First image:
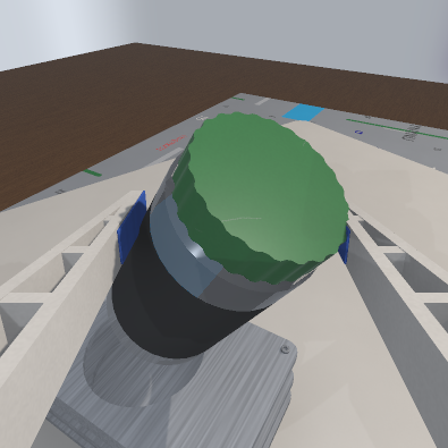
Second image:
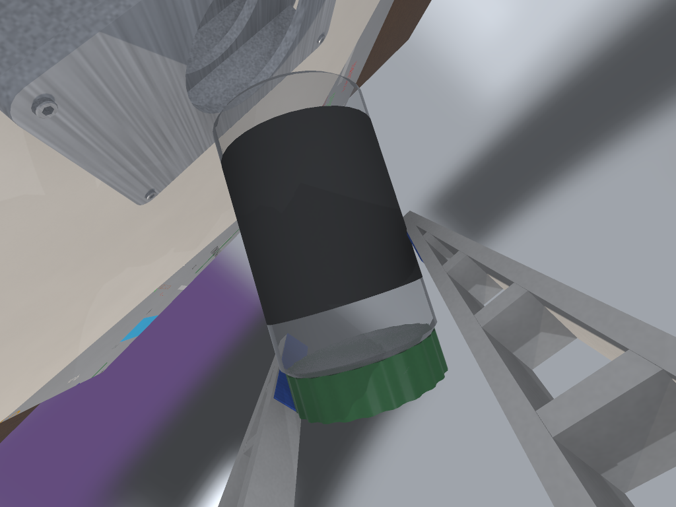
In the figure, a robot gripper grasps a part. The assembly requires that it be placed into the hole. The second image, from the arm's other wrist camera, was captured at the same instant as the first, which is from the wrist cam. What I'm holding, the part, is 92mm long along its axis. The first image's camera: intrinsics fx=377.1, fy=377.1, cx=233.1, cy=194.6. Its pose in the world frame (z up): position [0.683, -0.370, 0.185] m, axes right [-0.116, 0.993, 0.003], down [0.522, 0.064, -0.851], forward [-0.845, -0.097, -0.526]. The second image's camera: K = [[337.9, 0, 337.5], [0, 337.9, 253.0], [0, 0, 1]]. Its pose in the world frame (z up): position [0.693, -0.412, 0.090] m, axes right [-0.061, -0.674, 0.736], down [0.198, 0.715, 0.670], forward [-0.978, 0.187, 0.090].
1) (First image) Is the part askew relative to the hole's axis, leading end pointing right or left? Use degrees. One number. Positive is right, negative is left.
-19

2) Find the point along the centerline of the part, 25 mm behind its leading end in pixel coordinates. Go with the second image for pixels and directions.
[310, 186]

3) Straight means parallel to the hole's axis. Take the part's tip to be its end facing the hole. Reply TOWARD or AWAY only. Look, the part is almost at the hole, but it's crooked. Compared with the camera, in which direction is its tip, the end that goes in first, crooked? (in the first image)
AWAY

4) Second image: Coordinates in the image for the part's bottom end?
[289, 118]

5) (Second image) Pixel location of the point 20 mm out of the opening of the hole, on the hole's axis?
[301, 89]

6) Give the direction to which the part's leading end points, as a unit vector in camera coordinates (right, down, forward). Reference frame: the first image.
[-0.44, 0.56, 0.70]

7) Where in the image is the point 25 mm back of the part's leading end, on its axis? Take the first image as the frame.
[186, 280]

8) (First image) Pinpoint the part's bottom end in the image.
[166, 303]

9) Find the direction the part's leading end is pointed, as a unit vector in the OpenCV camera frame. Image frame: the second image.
[-0.29, -0.95, 0.08]

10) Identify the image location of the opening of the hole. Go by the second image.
[253, 42]

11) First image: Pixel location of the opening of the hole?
[145, 347]

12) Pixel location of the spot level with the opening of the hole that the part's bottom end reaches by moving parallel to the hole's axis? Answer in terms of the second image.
[243, 75]

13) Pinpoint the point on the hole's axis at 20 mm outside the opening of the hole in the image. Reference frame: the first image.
[140, 317]

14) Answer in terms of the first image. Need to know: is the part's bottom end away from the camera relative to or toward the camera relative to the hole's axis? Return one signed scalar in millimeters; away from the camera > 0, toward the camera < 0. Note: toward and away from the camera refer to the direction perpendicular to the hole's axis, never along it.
4.1

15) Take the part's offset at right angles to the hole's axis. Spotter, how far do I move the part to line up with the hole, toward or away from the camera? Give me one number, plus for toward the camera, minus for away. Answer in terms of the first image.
+4.1 mm

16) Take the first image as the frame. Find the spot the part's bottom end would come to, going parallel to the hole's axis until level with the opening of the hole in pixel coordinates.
[170, 333]

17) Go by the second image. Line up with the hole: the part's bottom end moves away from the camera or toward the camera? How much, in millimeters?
8.1 mm toward

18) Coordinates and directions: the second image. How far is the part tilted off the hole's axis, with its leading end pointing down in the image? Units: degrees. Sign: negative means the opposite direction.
-27

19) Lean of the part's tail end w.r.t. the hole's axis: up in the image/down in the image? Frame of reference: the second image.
down

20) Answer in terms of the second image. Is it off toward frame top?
No

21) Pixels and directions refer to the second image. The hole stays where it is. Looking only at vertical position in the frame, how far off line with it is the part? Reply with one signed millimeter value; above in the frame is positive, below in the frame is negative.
-9.5 mm
